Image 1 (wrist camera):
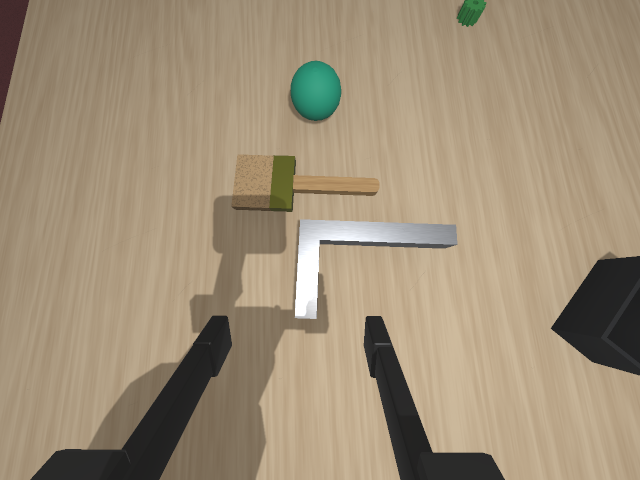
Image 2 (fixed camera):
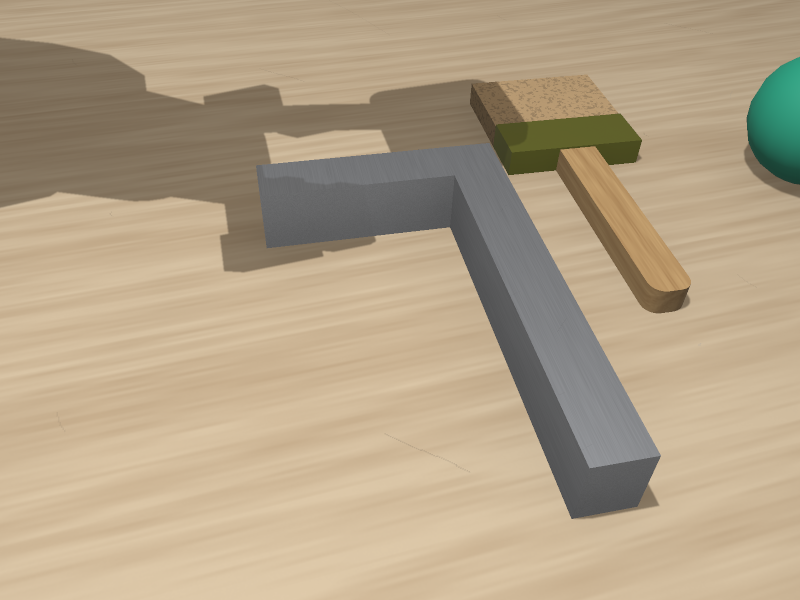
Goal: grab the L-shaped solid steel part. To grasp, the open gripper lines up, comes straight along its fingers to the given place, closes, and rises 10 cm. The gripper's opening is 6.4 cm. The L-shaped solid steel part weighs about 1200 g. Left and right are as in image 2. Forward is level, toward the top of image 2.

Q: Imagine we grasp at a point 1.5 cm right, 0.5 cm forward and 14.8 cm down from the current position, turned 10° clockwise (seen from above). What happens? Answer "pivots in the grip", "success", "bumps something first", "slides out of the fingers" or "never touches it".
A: pivots in the grip
